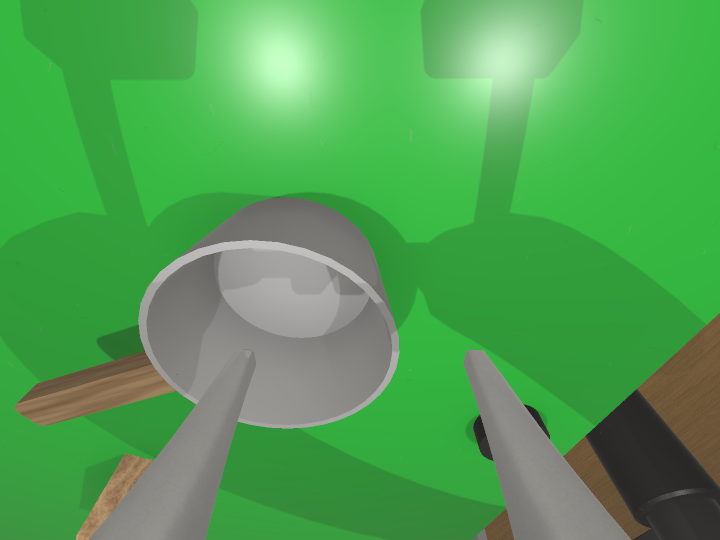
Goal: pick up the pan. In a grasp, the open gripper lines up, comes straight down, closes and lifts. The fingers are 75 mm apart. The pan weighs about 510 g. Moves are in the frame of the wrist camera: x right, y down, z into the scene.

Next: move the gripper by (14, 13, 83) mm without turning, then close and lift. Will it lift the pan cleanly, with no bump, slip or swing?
No.

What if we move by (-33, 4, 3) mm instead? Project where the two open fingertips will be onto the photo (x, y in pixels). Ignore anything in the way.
(168, 366) and (372, 366)

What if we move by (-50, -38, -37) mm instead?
(7, 241) and (310, 241)

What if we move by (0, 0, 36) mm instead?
(278, 337) and (440, 337)

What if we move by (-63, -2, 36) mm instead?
(143, 333) and (304, 333)

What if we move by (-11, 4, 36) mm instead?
(254, 346) and (416, 346)

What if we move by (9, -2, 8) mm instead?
(285, 345) and (482, 345)

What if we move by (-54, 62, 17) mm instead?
(136, 498) and (319, 498)

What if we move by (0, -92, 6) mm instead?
(260, 107) and (459, 107)
